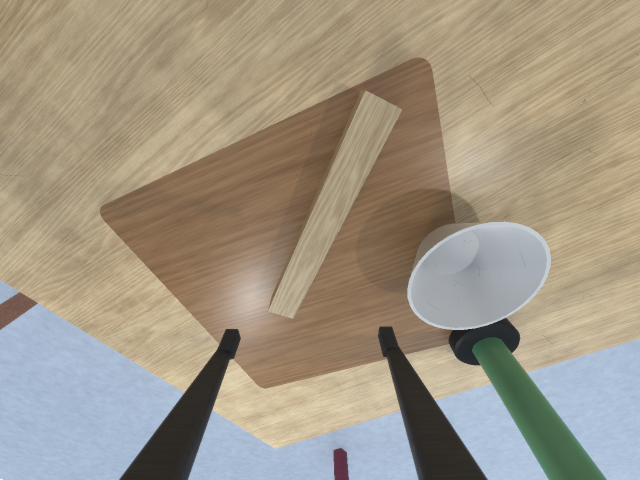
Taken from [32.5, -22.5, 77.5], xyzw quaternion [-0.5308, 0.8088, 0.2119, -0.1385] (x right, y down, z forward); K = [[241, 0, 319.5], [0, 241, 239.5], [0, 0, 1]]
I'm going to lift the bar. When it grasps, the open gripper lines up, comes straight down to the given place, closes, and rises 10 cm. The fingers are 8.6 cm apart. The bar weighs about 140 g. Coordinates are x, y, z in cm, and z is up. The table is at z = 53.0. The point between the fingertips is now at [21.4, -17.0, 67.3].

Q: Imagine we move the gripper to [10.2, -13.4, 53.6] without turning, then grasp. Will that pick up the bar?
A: No.

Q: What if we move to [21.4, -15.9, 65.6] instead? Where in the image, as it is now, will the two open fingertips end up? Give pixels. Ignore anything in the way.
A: [233, 317] and [357, 315]

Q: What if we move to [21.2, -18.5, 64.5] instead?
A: [271, 298] and [392, 296]
